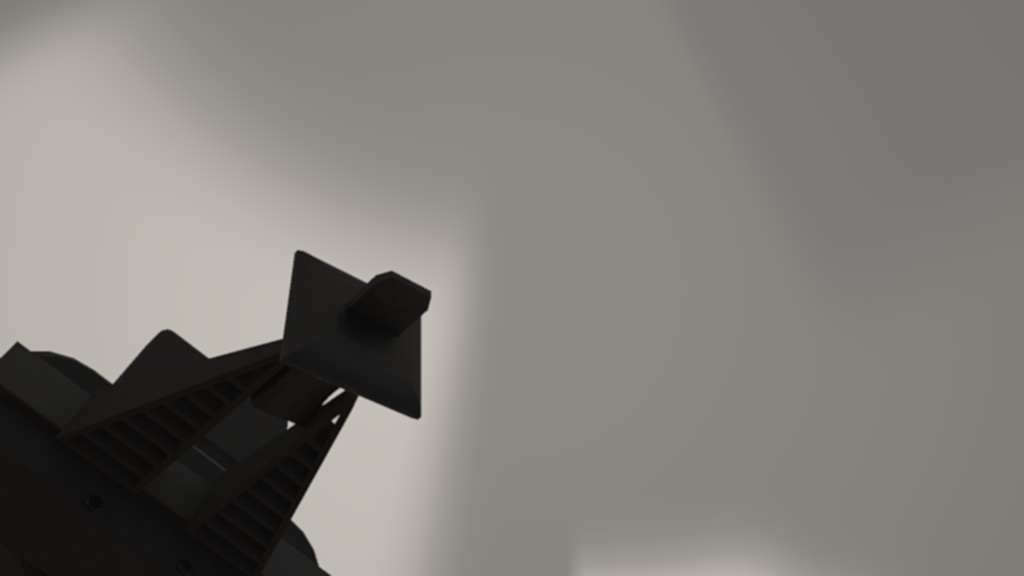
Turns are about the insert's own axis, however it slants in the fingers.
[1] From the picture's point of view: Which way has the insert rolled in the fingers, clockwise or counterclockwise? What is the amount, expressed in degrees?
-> 18.5 deg counterclockwise

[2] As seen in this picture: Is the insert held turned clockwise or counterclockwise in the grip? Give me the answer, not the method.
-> counterclockwise

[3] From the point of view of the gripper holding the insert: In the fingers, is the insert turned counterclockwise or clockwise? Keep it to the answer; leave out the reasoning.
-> clockwise
